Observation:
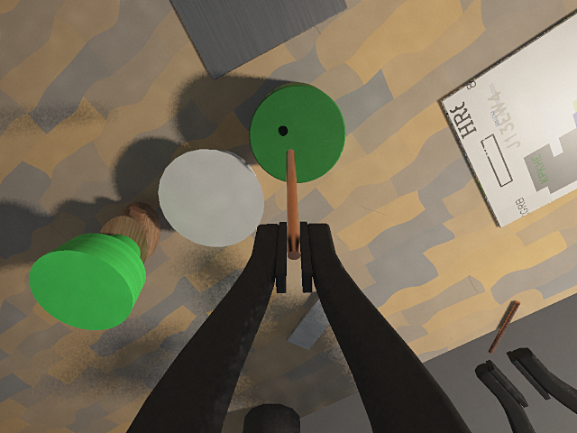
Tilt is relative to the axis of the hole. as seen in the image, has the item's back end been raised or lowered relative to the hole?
it's been lowered.
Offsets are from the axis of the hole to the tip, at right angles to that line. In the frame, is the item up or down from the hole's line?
It's down from the line in the frame.
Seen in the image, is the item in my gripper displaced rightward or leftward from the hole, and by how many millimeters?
Rightward, 4.4 mm
